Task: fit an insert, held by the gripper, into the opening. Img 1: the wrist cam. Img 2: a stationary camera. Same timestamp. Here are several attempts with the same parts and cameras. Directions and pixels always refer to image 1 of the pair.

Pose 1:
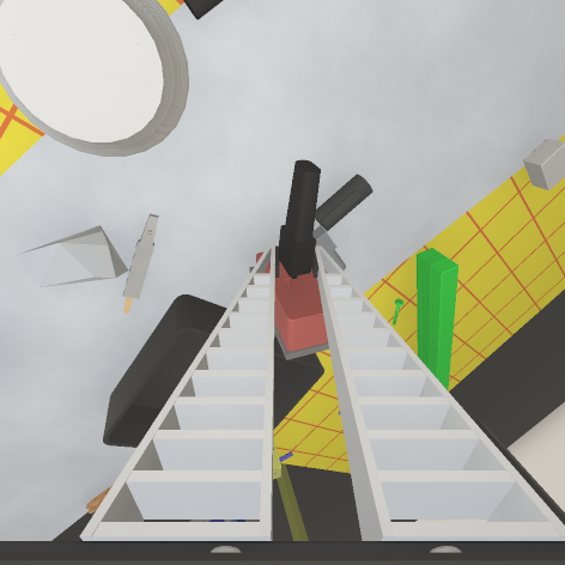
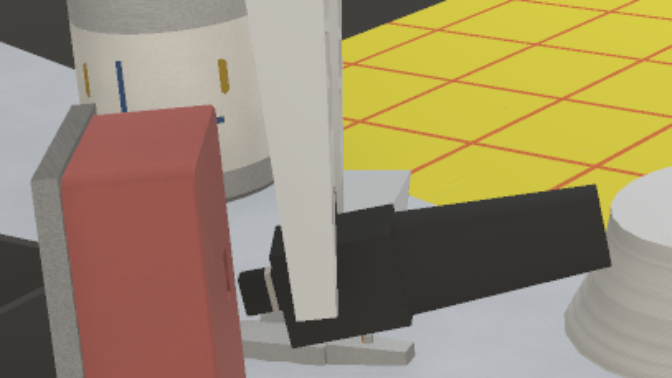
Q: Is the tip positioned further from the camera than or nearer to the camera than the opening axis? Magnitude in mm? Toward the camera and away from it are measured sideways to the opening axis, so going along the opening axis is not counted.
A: Further, 3.6 mm
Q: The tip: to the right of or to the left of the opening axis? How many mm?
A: Right, 1.7 mm
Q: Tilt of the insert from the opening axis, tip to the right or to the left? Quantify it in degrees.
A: Left, 5 deg
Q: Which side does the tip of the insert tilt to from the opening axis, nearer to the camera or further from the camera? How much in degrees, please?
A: Further, 5 deg
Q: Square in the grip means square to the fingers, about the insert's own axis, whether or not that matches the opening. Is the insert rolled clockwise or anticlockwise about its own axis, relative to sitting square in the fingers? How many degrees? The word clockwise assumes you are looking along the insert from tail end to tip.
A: Anticlockwise, 21 deg
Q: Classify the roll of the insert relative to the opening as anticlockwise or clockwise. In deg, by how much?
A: Anticlockwise, 4 deg
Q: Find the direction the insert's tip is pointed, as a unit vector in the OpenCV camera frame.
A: [-0.08, 0.82, 0.57]

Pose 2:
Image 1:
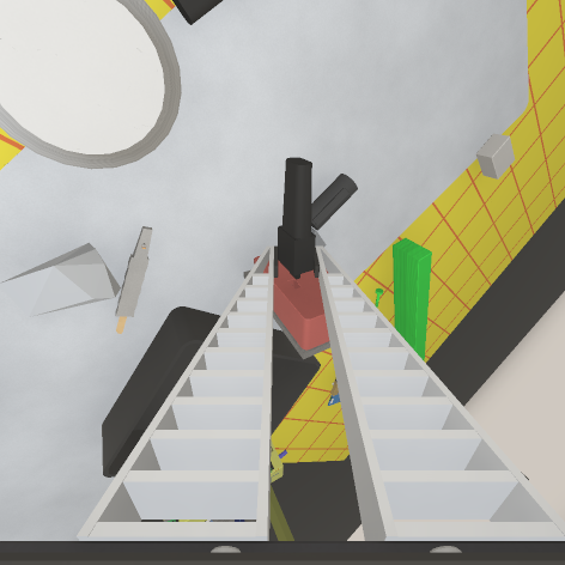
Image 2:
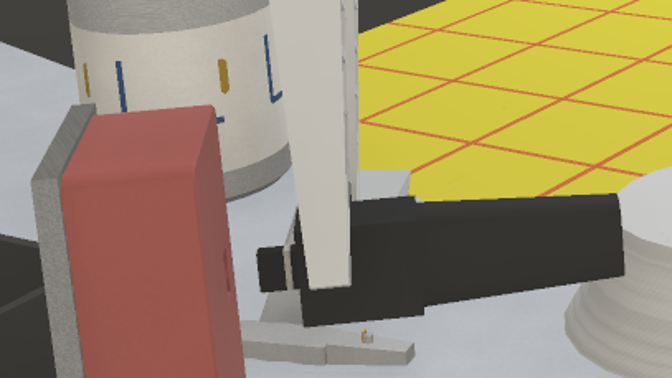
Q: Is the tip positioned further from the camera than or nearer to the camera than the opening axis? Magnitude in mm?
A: 0.0 mm
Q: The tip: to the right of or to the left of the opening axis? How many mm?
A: 0.0 mm
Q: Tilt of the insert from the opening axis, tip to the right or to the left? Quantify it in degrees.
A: 0 deg
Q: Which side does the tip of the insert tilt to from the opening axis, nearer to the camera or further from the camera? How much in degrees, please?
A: 0 deg
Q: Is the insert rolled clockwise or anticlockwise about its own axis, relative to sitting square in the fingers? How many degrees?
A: Anticlockwise, 27 deg
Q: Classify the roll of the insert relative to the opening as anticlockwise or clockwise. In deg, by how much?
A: 0 deg
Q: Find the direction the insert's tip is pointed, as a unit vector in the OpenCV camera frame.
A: [0.00, 0.87, 0.49]

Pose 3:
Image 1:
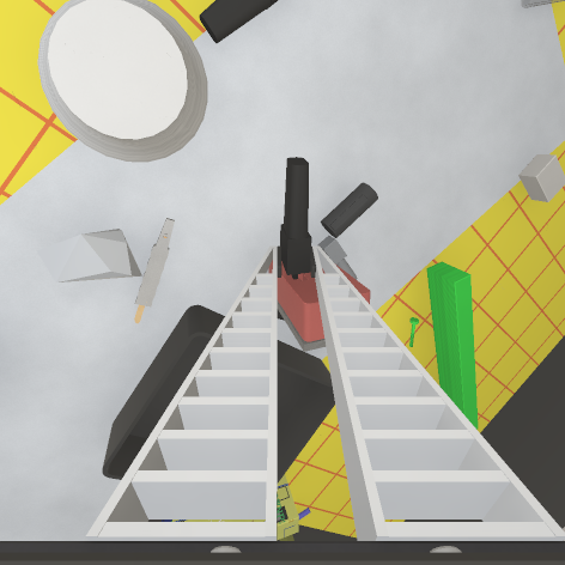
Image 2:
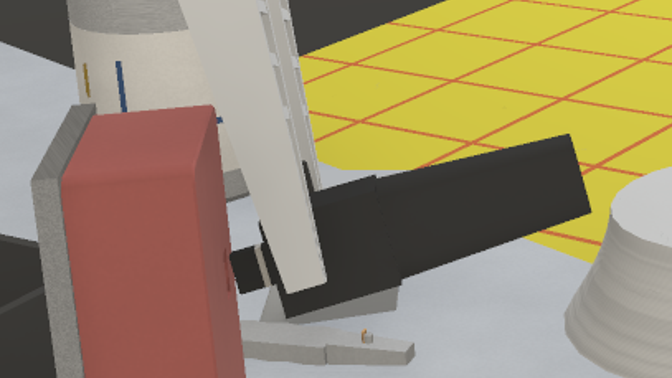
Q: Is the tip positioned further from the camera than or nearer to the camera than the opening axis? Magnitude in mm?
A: Further, 0.2 mm
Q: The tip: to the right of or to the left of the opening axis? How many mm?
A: Left, 4.6 mm
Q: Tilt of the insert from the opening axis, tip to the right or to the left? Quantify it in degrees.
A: Left, 2 deg
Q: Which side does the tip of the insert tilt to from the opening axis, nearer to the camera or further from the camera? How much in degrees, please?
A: Further, 11 deg
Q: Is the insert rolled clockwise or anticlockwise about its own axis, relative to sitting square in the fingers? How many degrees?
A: Anticlockwise, 11 deg
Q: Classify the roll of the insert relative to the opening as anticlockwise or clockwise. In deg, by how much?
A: Clockwise, 6 deg
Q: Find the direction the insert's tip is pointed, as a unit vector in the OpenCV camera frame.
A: [0.00, 0.87, 0.49]

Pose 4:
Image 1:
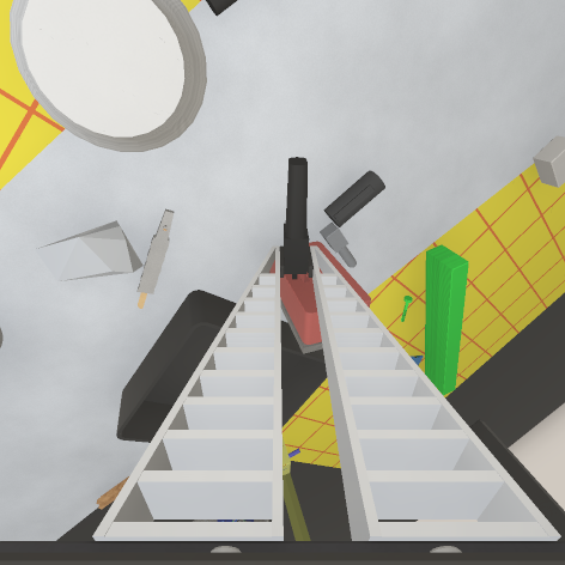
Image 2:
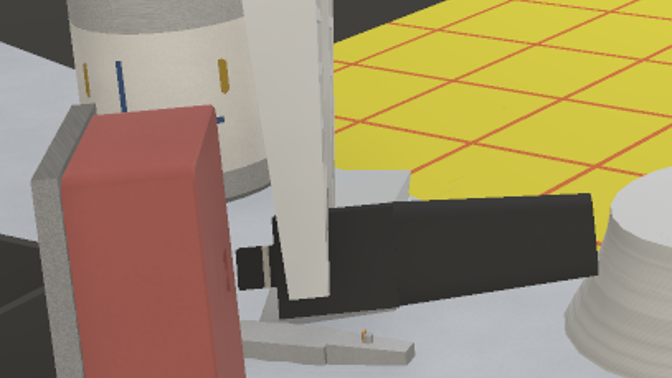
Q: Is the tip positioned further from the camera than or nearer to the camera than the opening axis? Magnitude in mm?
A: Nearer, 0.6 mm
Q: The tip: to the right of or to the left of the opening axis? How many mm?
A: Left, 5.3 mm
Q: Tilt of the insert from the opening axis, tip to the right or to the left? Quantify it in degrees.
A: 0 deg
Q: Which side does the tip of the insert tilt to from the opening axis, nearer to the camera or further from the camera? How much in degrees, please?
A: 0 deg
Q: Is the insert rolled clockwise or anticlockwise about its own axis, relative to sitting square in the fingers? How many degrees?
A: 0 deg
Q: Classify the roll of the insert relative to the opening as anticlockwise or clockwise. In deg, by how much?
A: Clockwise, 17 deg
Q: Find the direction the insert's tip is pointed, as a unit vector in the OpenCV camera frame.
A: [0.00, 0.87, 0.49]
